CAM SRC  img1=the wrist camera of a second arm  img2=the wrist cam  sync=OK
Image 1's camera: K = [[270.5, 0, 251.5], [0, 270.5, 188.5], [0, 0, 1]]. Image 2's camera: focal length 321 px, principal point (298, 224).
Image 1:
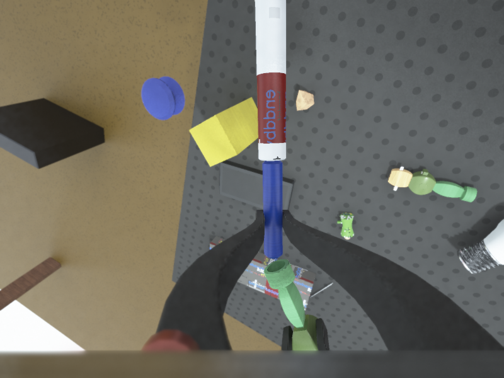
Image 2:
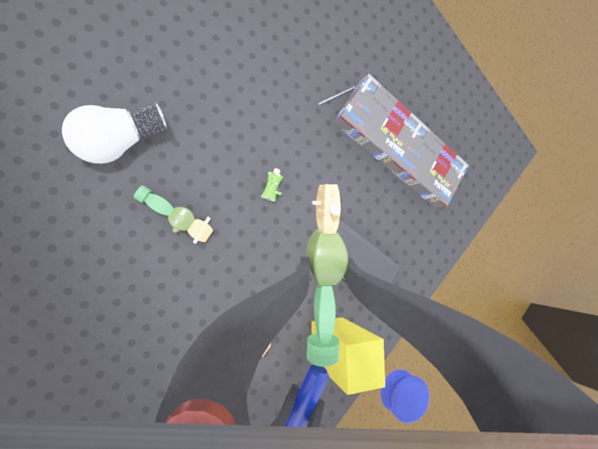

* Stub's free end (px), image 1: (273, 256)
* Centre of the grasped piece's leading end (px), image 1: (276, 266)
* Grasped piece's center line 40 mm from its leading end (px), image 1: (305, 332)
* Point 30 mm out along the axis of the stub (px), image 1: (274, 308)
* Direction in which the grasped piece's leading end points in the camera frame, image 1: [-0.40, -0.91, -0.14]
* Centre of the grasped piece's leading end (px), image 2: (322, 358)
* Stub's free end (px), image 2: (320, 368)
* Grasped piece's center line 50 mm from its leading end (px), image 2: (326, 243)
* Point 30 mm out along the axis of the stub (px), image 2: (349, 308)
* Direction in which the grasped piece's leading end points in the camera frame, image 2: [-0.02, 0.99, 0.11]
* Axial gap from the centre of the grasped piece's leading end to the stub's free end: 5.2 mm
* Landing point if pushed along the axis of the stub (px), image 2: (318, 368)
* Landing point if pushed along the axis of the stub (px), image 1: (276, 256)

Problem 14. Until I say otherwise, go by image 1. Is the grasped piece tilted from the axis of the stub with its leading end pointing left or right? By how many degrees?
Left, 22°

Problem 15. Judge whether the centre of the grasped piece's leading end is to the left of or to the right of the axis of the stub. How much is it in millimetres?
Right, 1.3 mm

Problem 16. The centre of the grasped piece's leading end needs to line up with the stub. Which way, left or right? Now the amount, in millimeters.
Left, 1.3 mm

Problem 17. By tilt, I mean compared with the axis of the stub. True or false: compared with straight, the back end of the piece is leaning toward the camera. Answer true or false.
true
